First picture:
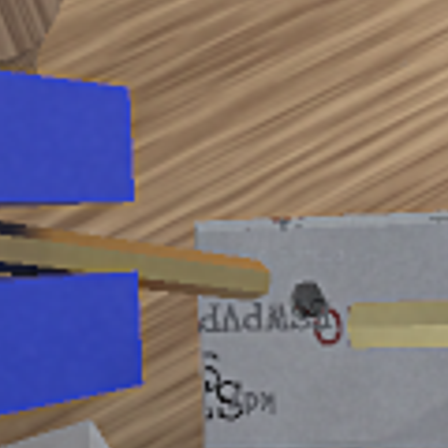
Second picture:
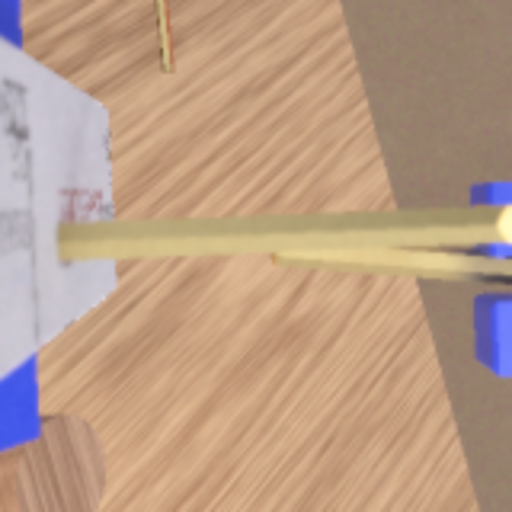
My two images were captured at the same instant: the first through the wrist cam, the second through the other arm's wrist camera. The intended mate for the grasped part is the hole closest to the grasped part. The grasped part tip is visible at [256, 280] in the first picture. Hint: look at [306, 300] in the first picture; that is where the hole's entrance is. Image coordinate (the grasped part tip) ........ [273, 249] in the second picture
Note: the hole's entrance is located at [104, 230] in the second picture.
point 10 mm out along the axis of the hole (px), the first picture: [272, 305]
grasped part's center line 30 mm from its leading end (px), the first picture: [74, 257]
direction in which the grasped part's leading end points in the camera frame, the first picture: [0.39, 0.09, 0.92]
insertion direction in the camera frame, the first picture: [0.25, -0.04, 0.97]
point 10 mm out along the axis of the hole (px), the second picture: [173, 227]
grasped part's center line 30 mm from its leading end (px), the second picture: [469, 265]
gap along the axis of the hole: 24.4 mm
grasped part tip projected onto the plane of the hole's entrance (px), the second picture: [101, 256]
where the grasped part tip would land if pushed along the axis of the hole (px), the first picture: [342, 271]
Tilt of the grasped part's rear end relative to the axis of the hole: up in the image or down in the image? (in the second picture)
down
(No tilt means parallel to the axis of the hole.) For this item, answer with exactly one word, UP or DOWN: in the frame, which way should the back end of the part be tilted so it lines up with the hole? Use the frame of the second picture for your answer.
UP
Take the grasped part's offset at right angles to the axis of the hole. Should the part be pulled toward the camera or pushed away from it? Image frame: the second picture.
pushed
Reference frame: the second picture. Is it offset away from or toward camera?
Toward
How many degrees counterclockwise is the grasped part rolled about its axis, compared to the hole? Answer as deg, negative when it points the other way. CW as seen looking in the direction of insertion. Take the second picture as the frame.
21
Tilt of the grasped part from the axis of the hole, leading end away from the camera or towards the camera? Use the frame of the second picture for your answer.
towards
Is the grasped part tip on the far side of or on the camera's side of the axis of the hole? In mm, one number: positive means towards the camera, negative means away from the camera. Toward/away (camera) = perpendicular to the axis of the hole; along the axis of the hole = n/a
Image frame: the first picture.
5.5
